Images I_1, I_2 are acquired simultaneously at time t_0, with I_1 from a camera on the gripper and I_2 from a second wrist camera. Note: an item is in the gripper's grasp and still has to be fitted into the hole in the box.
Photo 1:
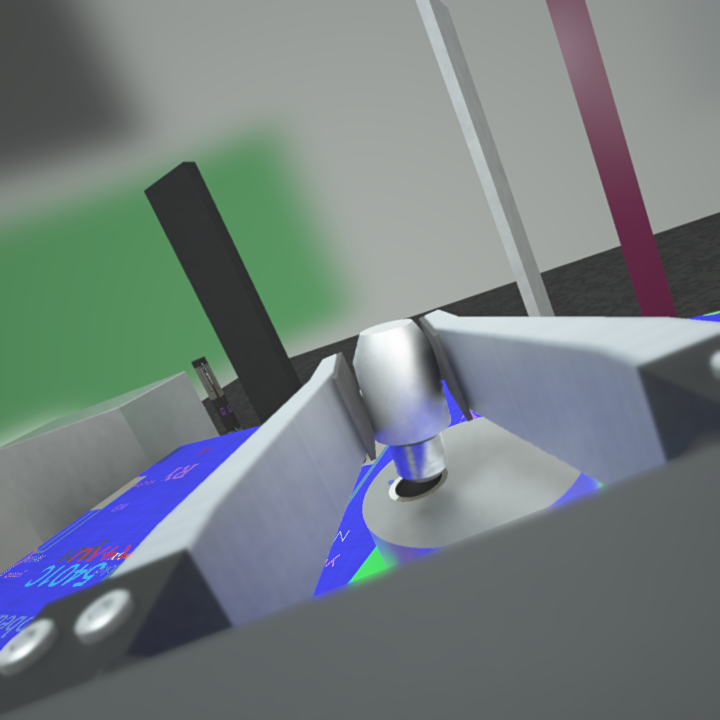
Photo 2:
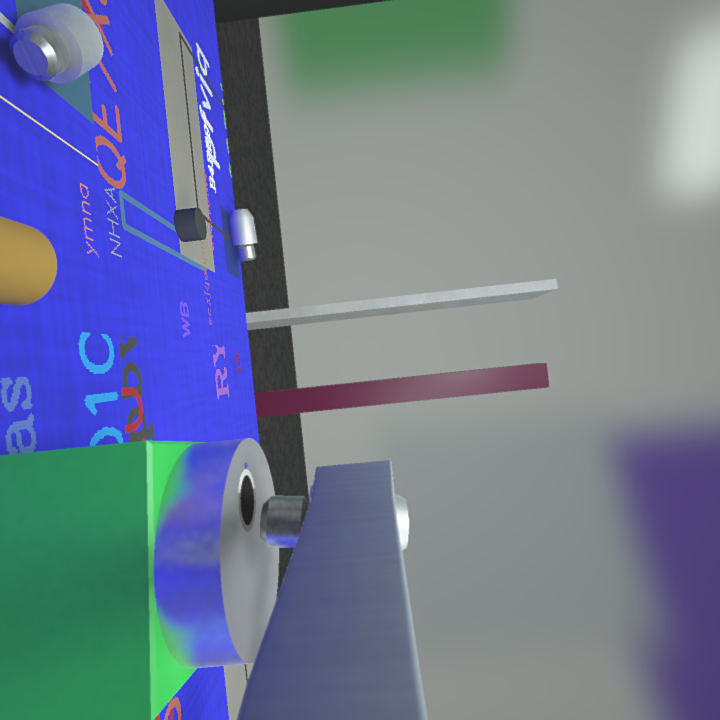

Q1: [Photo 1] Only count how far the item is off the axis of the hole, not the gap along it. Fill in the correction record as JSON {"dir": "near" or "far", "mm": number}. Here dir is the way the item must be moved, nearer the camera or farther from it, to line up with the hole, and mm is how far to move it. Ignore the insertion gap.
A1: {"dir": "far", "mm": 7}
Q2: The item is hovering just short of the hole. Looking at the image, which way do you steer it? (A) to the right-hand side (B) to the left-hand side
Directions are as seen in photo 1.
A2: B
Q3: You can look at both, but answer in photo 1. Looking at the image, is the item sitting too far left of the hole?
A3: No
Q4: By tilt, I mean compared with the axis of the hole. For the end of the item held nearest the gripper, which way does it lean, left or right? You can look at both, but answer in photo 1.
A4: right
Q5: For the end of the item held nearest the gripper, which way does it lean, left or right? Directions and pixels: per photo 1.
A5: right
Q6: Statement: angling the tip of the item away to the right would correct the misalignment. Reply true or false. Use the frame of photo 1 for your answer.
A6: true
